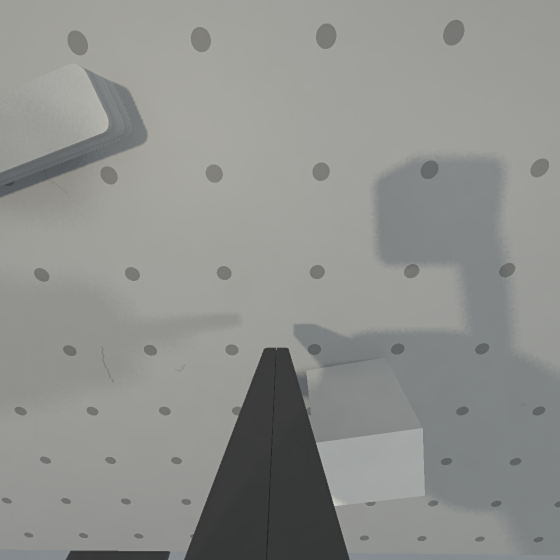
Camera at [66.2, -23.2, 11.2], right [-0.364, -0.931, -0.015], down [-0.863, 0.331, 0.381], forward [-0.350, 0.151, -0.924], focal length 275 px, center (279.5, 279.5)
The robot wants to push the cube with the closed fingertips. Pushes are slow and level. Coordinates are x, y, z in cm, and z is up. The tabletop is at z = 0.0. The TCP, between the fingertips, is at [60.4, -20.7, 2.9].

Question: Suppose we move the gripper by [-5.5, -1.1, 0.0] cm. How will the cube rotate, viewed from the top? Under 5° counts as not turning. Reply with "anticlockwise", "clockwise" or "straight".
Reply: anticlockwise

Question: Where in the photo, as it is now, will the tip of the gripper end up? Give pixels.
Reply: [346, 444]

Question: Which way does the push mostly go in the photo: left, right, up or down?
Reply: down

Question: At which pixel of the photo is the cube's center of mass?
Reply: [359, 426]

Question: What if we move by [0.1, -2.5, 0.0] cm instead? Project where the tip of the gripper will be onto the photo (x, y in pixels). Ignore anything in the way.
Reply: [341, 329]

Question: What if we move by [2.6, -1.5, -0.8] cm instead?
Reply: [288, 268]

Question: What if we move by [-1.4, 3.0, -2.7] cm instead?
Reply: [232, 357]
